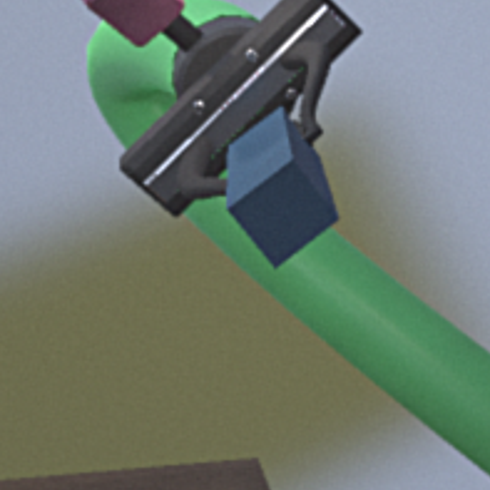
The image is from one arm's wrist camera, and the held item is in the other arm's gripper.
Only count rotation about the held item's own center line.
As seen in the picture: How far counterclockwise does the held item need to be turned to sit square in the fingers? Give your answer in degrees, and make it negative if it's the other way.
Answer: +8
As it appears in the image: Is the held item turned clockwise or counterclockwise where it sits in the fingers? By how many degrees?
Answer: 8° clockwise
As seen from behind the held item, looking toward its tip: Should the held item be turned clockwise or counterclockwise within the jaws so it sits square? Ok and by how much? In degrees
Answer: 8° clockwise
